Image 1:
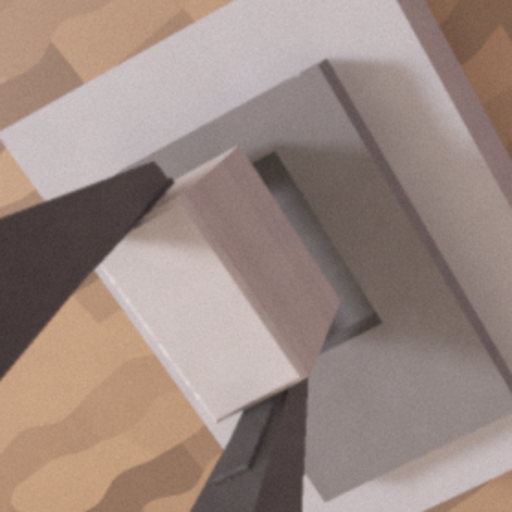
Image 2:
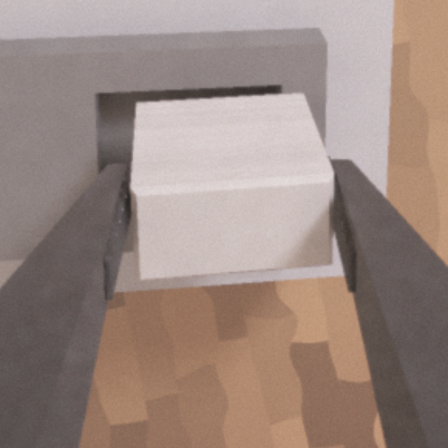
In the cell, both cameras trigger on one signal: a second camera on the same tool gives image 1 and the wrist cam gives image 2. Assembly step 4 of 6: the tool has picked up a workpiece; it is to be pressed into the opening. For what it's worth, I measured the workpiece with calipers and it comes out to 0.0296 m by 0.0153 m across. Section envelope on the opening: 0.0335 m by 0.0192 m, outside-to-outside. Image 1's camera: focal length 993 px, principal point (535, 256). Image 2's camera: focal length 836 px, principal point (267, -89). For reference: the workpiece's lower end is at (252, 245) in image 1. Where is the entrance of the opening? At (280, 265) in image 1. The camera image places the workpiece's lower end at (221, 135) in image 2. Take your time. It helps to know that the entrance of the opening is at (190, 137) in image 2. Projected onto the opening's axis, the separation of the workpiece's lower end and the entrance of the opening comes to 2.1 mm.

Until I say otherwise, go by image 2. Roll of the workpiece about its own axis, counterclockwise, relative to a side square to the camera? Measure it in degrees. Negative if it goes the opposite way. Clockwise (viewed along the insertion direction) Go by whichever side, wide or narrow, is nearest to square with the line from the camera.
-6
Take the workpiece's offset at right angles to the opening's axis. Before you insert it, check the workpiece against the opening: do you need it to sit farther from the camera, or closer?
Farther
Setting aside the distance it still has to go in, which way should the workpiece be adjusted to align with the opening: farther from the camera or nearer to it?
Farther
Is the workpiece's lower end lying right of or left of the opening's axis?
right
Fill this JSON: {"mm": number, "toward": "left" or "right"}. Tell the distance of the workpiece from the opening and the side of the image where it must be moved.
{"mm": 5.6, "toward": "left"}
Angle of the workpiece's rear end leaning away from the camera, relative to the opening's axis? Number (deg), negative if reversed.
0
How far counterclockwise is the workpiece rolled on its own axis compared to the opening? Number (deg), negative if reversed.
1
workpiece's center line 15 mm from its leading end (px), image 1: (227, 277)
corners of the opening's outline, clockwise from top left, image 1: (173, 205), (275, 150), (382, 323), (285, 372)
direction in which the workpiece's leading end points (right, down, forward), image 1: [-0.03, -0.33, 0.94]
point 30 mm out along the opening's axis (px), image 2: (196, 234)
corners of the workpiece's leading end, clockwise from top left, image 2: (142, 105), (297, 95), (297, 164), (144, 174)
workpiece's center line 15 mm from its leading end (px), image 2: (227, 178)
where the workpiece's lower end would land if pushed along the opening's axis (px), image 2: (220, 129)
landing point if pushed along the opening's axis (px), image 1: (255, 240)
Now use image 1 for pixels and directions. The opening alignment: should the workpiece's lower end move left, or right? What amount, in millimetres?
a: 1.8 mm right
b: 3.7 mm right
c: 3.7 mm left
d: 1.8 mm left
b
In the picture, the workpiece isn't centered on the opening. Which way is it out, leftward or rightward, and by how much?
Leftward, 3.7 mm
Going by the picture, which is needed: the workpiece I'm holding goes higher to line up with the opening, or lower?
lower
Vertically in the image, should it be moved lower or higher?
Lower
